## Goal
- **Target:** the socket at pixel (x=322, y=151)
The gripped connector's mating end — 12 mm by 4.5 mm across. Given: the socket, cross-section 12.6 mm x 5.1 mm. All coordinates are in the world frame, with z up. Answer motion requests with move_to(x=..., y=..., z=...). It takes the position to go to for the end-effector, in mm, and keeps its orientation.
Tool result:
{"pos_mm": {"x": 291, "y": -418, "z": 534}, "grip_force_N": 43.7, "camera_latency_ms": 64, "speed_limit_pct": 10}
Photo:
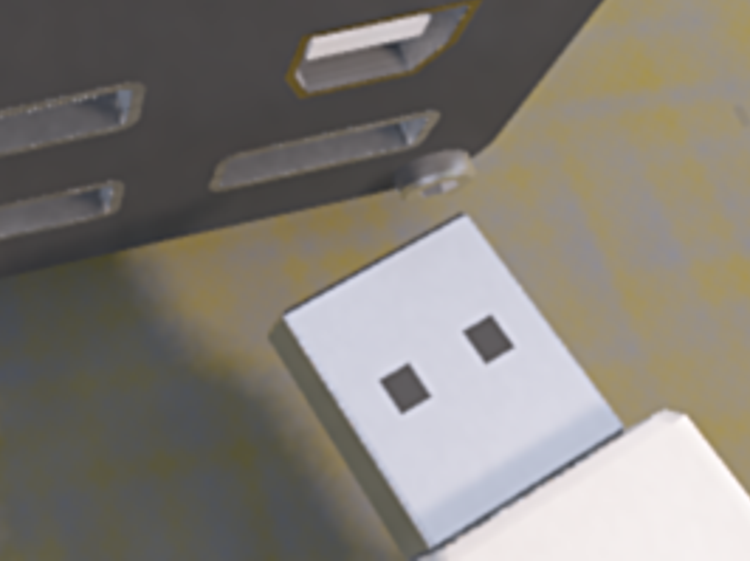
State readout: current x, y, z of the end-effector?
{"x": 291, "y": -418, "z": 534}
